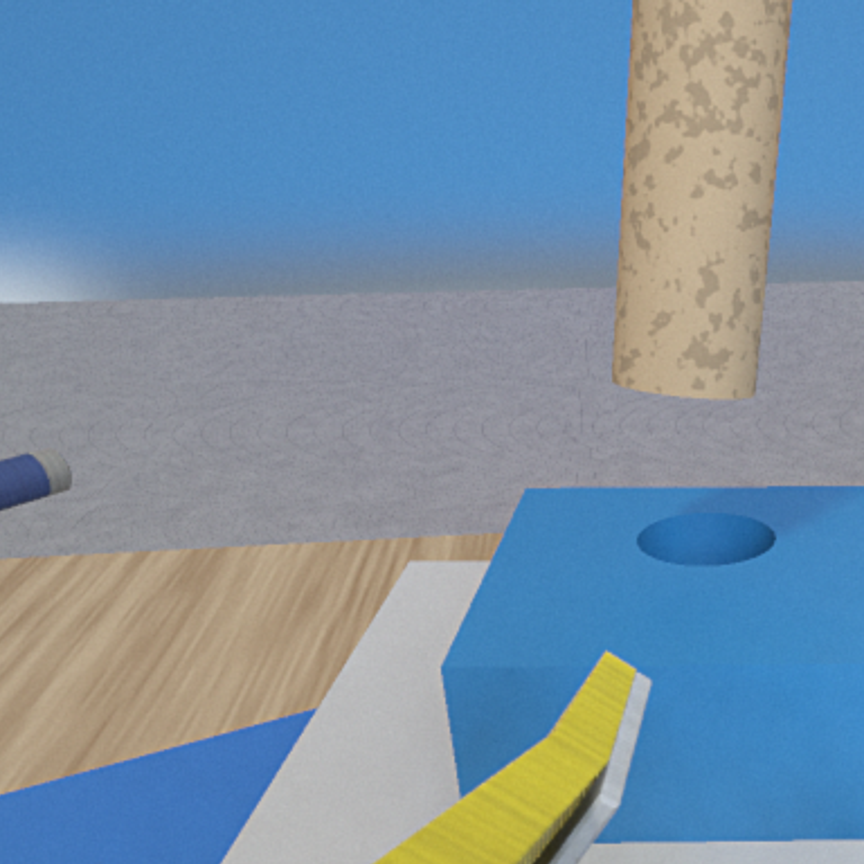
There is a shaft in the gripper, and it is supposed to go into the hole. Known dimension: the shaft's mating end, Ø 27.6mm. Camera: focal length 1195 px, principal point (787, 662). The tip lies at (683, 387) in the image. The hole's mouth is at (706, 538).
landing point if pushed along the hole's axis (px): (689, 544)

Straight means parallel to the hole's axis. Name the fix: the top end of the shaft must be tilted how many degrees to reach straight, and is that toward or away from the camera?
9 degrees toward the camera

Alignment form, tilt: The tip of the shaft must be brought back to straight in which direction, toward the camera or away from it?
The tip must be brought back 9° away from the camera.
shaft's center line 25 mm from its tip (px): (694, 250)

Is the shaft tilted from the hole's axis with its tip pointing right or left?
left

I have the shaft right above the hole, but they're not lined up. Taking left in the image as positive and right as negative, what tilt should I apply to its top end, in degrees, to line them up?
7°
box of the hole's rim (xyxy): [636, 512, 775, 566]

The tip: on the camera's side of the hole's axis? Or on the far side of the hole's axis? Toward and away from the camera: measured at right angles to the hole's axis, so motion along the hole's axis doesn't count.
camera's side
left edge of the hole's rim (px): (636, 539)
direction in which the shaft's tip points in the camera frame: [-0.11, 0.94, 0.33]
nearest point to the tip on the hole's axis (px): (701, 382)
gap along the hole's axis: 32.6 mm
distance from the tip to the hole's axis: 4.9 mm
